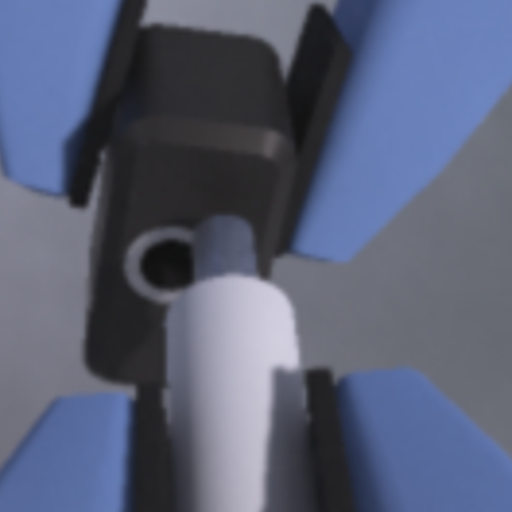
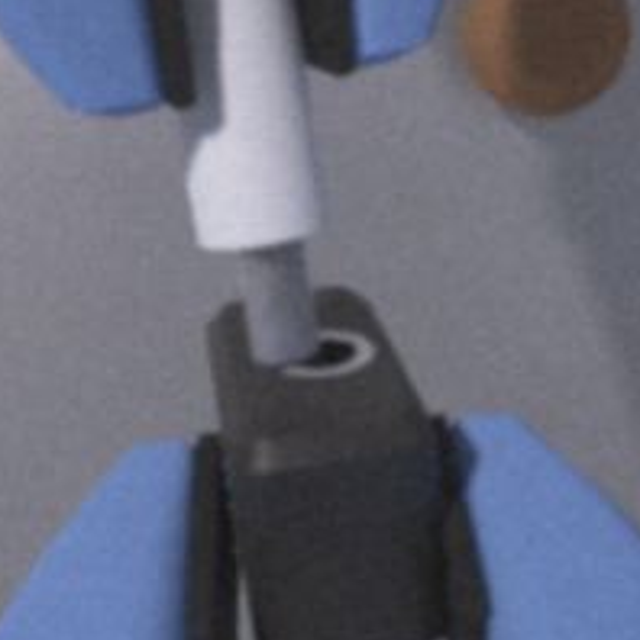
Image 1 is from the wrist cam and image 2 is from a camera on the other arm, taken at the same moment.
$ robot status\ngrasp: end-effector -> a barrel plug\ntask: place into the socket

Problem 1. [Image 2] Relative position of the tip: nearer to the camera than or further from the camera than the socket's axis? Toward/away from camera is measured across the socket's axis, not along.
Nearer
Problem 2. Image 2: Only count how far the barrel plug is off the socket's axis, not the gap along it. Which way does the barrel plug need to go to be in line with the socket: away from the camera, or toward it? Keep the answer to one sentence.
It needs to go away from the camera.
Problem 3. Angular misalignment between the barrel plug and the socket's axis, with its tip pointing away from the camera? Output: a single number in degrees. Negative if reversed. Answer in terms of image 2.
-8
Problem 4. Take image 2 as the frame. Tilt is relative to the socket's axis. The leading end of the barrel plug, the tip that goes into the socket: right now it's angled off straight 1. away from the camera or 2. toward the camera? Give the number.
2
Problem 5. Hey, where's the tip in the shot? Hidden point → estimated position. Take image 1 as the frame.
(221, 231)
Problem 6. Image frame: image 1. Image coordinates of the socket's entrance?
(171, 265)
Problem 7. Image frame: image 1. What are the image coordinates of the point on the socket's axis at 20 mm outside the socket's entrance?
(174, 411)
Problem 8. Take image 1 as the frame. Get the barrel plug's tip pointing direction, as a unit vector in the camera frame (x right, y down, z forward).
[-0.03, -0.61, 0.79]
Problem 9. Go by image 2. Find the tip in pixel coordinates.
(289, 361)
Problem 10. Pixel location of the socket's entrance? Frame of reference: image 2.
(322, 353)
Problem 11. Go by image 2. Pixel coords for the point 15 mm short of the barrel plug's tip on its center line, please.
(256, 181)
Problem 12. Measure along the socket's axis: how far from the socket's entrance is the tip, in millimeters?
3.0 mm
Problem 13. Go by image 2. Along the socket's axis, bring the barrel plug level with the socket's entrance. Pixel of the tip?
(293, 394)
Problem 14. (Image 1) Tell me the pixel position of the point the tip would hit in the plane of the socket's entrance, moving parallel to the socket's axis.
(220, 212)
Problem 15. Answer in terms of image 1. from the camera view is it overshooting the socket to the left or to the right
to the right
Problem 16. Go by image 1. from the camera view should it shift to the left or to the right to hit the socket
to the left
